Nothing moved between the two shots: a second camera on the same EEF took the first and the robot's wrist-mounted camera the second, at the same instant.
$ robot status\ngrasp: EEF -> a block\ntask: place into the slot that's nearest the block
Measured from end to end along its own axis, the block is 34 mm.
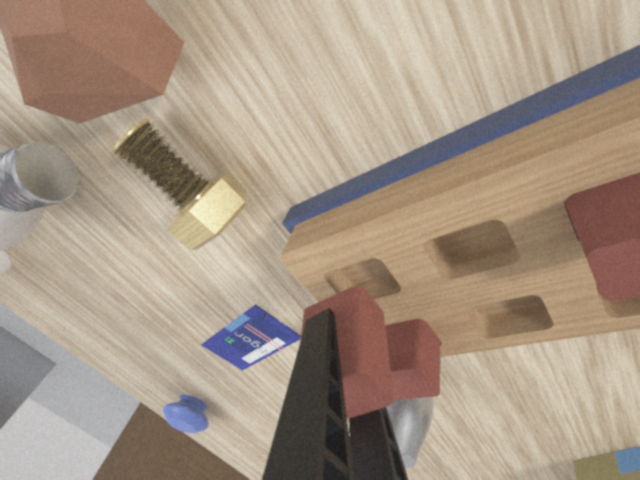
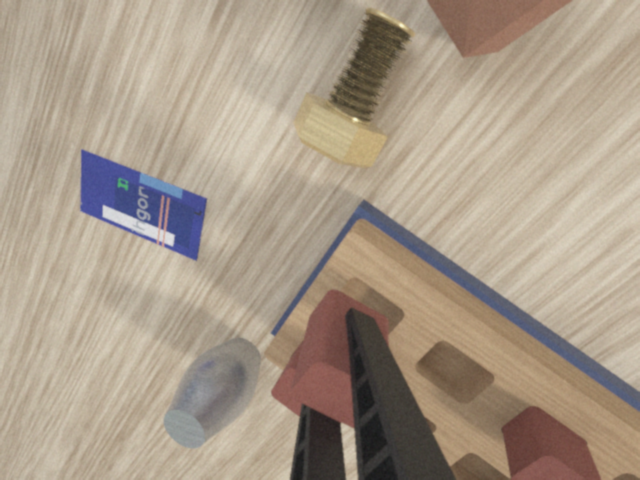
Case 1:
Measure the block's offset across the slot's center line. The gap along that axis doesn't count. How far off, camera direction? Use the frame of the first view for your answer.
4 mm too far from the camera.
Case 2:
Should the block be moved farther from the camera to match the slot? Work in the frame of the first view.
No
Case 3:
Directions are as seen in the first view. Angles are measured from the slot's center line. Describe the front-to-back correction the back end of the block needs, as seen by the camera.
Leaning away from the camera
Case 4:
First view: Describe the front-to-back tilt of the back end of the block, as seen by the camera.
Leaning toward the camera
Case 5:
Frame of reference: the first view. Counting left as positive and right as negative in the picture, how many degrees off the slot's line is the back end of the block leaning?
-11°
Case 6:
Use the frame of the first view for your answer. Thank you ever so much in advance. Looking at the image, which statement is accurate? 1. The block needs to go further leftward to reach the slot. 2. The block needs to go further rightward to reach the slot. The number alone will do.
2
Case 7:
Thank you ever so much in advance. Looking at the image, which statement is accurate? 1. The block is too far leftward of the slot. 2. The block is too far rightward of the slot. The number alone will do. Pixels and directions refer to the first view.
1
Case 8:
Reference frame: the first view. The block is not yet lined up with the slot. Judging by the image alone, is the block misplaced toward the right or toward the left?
Toward the left
